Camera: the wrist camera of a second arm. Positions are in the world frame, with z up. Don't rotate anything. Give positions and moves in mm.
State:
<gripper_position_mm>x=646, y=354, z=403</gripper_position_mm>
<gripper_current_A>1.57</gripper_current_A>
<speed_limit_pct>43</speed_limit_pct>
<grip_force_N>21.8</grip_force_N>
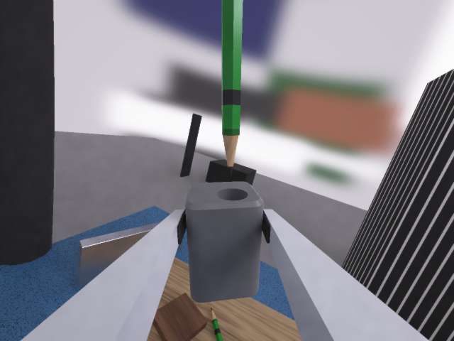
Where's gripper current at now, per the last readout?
1.57 A
